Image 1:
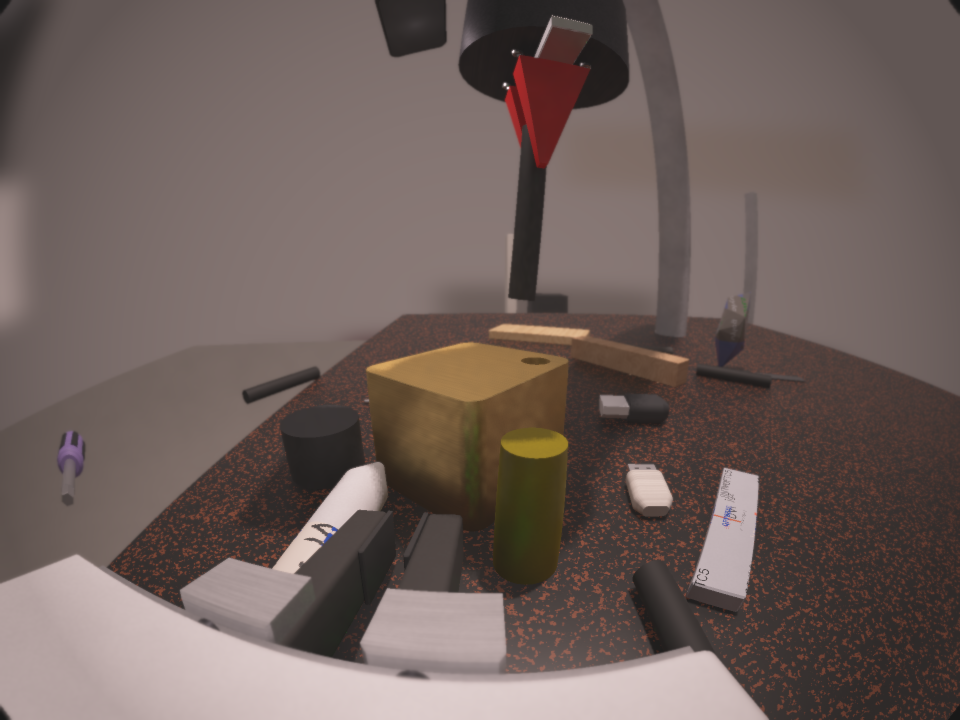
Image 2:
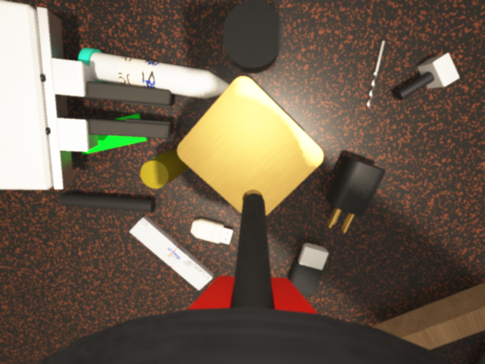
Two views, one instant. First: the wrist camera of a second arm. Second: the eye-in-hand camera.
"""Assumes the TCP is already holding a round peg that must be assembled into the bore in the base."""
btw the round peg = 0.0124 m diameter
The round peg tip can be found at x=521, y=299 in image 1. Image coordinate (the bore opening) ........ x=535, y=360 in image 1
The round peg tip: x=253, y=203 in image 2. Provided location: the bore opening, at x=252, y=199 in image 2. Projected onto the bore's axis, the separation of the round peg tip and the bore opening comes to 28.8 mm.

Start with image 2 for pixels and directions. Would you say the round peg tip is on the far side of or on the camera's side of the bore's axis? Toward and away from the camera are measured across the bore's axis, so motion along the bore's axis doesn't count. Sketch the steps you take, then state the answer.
Image 2: tip at x=253, y=203, bore at x=252, y=199
Image 1: tip at x=521, y=299, bore at x=535, y=360
Let g be the gap along the axis, d the offset away from image 2's camera, and s the offset to the right in image 2
s ≈ 0.6 mm
In image 2 it looks 2.3 mm out along the axis: 0.32 g + 0.95 d - 0.01 s = 2.3
In image 1 it looks 27.7 mm out along the axis: 0.97 g + 0.05 d + 0.24 s = 27.7
Solving: g = 28.8 mm, d = -7.3 mm
So: camera's side
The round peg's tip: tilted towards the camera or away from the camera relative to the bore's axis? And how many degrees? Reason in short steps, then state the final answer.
If it were straight, the round peg would be seen about 19° from end-on
It's seen about 24° from end-on
Its rear end leans 24 - 19 = 5° away from the camera, so its tip points towards the camera
So: towards, 5°
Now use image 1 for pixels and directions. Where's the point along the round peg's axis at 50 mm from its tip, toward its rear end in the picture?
x=531, y=190
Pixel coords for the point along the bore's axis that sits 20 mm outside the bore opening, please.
x=536, y=318
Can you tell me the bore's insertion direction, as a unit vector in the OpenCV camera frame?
[0.00, 0.97, 0.25]
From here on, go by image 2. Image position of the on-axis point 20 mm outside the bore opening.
x=252, y=209
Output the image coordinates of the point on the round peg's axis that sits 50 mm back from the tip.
x=253, y=257
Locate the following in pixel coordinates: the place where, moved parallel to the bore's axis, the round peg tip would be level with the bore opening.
x=254, y=189
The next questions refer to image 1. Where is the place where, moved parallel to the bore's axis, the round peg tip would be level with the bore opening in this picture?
x=520, y=360
